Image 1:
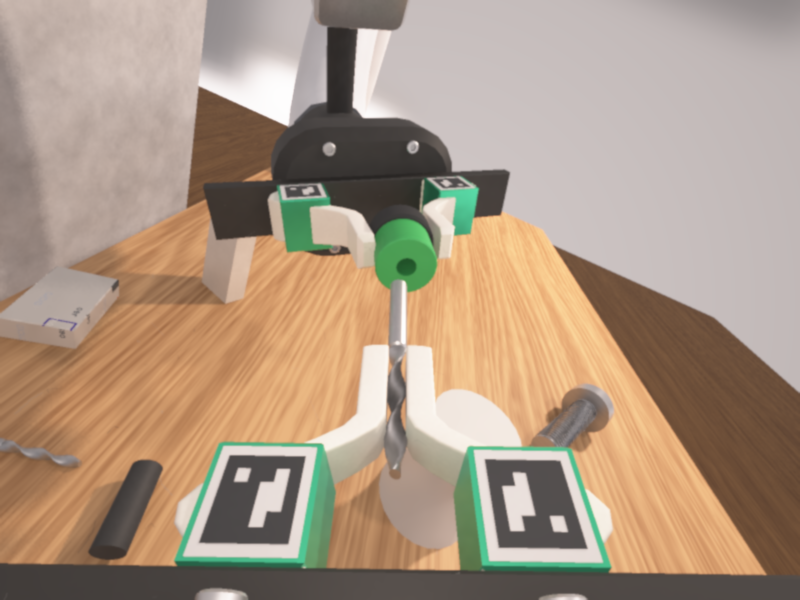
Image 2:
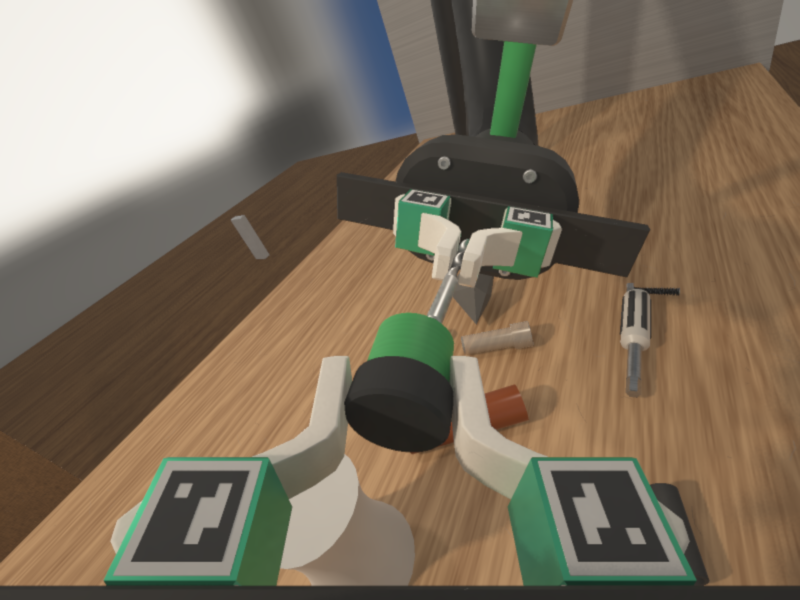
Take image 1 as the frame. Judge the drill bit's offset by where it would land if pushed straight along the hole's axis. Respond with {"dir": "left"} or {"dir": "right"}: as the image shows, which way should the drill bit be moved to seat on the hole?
{"dir": "right"}
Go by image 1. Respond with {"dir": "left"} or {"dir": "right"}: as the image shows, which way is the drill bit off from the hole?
{"dir": "left"}
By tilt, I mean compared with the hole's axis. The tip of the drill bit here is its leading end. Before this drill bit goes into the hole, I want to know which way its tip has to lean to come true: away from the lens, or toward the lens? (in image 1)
Away from the lens
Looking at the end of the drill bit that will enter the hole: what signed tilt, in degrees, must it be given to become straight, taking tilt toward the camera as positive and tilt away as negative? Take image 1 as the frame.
-6.3°
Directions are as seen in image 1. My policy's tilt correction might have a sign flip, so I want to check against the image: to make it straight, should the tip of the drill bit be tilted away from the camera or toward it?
The tip should be tilted away from the camera.
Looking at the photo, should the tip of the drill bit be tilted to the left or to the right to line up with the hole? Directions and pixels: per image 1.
To the left.
